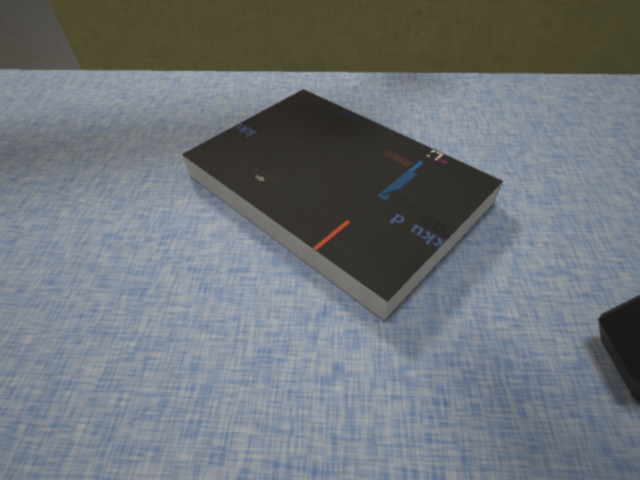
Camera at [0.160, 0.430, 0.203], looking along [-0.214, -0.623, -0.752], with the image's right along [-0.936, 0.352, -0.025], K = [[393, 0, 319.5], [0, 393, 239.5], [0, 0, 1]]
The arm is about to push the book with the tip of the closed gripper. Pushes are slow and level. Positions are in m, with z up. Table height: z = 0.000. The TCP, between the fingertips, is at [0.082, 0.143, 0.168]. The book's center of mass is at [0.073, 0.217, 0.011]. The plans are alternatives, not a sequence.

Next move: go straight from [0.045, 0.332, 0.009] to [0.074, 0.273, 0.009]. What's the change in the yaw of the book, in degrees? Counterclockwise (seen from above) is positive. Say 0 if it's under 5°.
-7

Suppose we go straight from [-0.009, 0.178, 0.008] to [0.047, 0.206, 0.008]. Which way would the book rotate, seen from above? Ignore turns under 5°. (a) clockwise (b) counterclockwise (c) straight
c

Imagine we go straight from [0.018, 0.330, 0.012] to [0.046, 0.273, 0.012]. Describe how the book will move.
It slides along with almost no turn.

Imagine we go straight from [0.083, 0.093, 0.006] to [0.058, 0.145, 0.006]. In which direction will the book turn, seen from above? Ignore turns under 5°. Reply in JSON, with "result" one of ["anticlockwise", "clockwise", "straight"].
{"result": "clockwise"}

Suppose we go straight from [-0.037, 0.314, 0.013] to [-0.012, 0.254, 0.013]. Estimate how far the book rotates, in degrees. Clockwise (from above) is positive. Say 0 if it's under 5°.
-10

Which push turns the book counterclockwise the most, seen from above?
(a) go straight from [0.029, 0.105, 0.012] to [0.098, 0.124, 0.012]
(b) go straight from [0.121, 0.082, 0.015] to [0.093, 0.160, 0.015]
(a)

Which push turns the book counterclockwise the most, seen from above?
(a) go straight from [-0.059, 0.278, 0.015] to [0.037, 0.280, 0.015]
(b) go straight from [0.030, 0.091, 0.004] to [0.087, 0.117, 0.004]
(b)

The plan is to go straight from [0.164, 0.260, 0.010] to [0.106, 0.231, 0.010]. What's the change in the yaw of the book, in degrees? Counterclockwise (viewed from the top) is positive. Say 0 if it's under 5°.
0
